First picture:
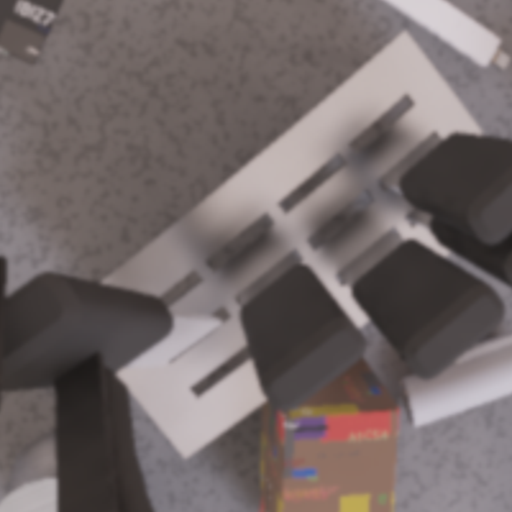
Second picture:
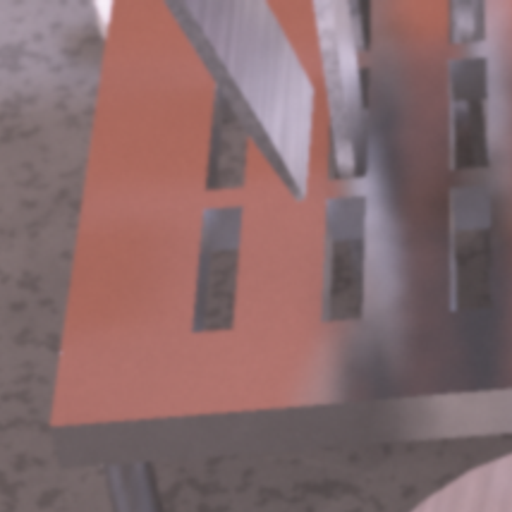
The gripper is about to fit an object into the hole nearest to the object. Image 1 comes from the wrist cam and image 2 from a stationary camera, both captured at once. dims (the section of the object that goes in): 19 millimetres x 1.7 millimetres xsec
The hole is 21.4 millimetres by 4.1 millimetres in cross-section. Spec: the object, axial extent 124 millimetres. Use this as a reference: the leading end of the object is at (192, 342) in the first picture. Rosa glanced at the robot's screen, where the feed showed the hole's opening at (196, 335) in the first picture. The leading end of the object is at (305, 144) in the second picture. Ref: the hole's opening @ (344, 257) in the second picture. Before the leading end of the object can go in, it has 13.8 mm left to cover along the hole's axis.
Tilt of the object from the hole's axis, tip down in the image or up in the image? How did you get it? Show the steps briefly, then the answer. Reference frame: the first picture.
Tip at (192, 342)
50 mm back along its center line: (143, 340)
If it were straight, that would be at (197, 403)
The difference has a component of 57.2 px up in the image
At about 4.58 px/mm, that's 57.2 / 4.58 = 12.5 mm
Its back end leans asin(12.5 / 50) = 14° that way, so its tip points down in the image
Final answer: Down

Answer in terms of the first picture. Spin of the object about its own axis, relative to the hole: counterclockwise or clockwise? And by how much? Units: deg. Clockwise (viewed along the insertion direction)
1° clockwise

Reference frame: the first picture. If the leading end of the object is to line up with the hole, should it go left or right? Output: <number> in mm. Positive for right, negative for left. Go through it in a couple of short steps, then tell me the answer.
Tip at (192, 342), hole at (196, 335)
Gap along the axis ≈ 13.8 mm
Pushed straight in, it lands at (191, 329)
Its miss has a component of 5.2 px left
Scale that way ≈ 3.67 px/mm
Offset = 5.2 / 3.67 = 1.4 mm
Final answer: +1.4

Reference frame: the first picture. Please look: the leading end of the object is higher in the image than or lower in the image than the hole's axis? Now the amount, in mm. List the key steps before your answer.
Tip at (192, 342), hole at (196, 335)
Gap along the axis ≈ 13.8 mm
Pushed straight in, it lands at (191, 329)
Its miss has a component of 5.5 px up in the image
Scale that way ≈ 3.57 px/mm
Offset = 5.5 / 3.57 = 1.5 mm
Final answer: 1.5 mm higher

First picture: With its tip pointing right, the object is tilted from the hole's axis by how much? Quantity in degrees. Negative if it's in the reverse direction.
+14

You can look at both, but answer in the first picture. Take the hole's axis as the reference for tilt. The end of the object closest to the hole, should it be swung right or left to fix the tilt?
It should be swung left.

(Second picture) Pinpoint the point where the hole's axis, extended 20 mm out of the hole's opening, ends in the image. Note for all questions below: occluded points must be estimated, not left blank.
(318, 87)

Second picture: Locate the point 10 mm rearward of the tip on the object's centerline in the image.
(256, 66)

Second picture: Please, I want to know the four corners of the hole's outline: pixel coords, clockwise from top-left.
(326, 198), (366, 195), (362, 318), (320, 322)

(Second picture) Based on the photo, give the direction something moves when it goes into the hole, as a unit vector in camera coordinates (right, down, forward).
[0.09, 0.75, 0.66]

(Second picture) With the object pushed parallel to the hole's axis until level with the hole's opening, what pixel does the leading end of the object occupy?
(323, 259)
